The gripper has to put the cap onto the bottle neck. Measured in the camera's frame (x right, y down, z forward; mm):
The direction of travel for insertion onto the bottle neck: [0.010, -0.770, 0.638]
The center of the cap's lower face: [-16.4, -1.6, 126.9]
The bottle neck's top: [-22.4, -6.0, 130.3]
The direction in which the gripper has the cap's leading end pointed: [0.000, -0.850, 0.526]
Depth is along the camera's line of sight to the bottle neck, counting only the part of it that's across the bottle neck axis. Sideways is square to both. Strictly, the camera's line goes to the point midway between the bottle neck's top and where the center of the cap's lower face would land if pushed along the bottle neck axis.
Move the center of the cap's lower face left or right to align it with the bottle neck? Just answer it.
left
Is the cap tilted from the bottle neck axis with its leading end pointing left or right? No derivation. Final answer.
left
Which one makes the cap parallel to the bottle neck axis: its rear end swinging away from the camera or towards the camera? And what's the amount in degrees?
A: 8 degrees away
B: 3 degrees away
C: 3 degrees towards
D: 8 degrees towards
D
